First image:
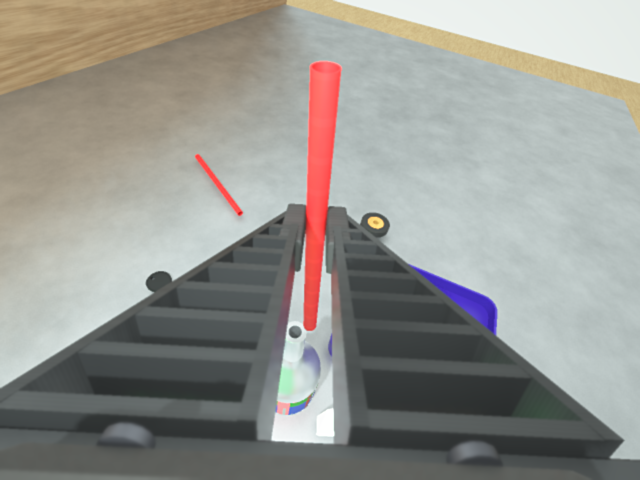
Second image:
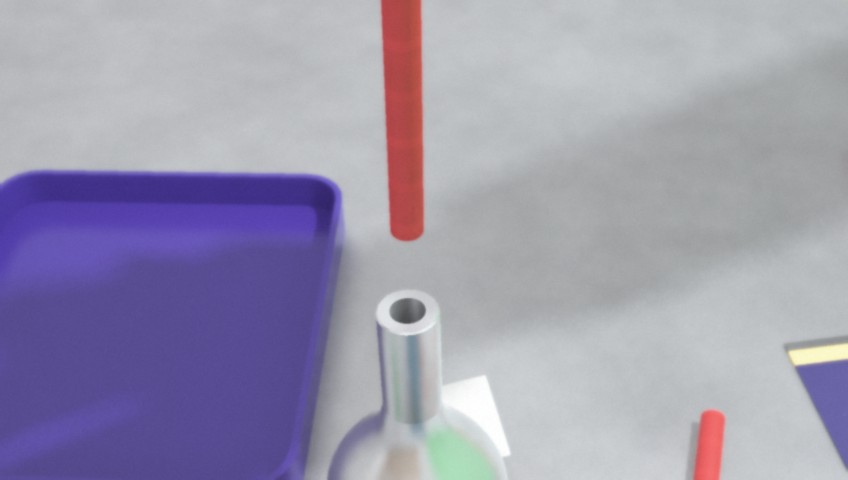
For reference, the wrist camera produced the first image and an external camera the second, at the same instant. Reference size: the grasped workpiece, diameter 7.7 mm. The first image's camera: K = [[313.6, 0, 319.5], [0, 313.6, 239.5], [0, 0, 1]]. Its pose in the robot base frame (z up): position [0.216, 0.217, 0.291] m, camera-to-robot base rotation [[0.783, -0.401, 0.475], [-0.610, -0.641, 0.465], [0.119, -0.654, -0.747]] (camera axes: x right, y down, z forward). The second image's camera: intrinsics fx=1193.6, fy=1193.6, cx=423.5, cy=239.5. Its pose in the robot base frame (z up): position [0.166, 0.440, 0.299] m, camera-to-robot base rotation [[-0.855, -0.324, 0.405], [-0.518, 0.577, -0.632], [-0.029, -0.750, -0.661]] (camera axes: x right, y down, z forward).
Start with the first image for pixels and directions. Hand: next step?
Swing the grasped workpiece's tail end 4° right, pivoting on its lower end. Move the grasped workpiece 7.9 mm left and 2.4 mm to the far side. Then guide it straight in.
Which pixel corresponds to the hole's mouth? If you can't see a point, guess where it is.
(295, 331)
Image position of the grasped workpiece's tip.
(309, 324)
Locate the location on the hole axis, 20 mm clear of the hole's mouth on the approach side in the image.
(297, 316)
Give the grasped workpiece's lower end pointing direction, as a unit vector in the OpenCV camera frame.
[-0.05, 0.66, 0.75]
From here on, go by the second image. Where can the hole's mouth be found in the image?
(407, 310)
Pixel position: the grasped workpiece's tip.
(407, 229)
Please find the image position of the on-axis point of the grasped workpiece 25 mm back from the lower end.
(404, 143)
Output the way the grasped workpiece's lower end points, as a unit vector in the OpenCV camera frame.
[0.01, 0.71, 0.71]
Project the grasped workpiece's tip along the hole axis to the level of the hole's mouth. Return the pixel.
(409, 285)
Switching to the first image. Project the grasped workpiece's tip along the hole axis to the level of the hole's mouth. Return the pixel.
(307, 337)
